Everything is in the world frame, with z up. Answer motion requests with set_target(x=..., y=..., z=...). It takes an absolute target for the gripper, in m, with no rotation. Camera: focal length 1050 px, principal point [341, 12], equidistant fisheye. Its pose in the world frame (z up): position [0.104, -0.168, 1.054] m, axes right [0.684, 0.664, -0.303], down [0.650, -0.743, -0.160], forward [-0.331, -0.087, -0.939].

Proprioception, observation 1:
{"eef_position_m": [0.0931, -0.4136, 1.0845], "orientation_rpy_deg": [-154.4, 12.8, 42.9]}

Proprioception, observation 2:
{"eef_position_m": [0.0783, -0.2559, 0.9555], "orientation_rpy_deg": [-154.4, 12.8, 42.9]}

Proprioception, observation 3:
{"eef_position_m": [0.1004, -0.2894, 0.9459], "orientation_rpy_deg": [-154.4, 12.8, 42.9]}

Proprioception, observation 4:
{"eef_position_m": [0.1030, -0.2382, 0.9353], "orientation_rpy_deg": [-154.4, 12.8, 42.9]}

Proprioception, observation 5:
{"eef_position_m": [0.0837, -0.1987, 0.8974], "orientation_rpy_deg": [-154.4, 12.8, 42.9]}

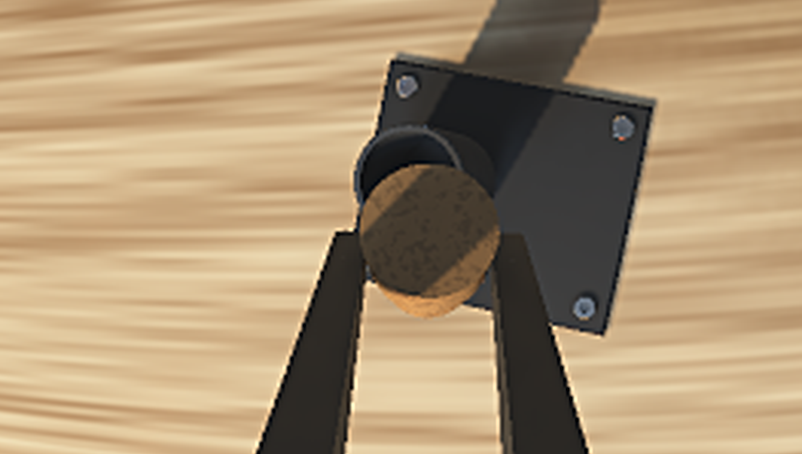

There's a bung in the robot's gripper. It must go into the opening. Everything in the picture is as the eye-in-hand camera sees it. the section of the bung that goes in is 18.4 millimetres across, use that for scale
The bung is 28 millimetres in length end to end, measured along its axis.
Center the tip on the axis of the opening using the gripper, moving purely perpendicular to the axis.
set_target(x=0.0667, y=-0.1935, z=0.8974)
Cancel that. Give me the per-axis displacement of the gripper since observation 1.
[-0.0094, 0.2149, -0.1871]
